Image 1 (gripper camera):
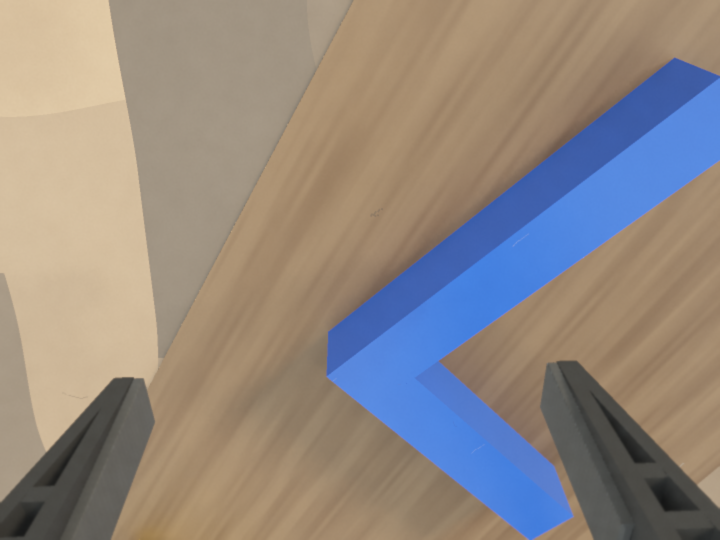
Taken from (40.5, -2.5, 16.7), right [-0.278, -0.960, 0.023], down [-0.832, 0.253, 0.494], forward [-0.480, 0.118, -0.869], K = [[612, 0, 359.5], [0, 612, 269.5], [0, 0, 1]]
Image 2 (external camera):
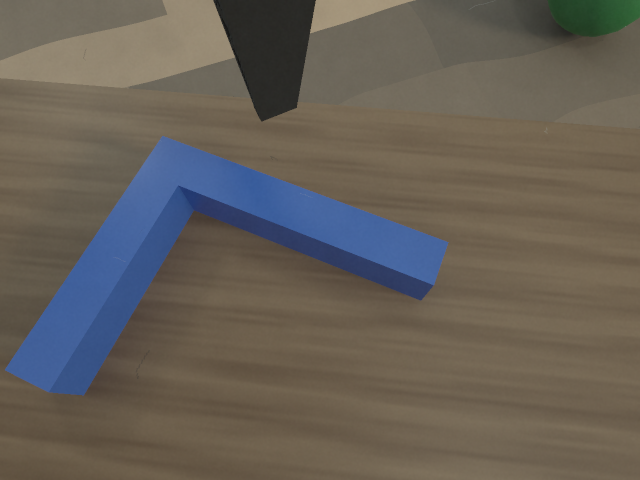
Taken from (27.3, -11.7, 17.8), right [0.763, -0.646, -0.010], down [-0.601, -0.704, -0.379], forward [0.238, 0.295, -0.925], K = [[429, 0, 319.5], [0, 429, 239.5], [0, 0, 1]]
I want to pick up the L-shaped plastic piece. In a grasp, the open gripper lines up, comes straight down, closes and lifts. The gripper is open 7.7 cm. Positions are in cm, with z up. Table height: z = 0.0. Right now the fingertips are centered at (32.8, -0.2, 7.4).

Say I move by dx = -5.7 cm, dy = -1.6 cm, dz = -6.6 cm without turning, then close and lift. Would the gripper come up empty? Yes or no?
No
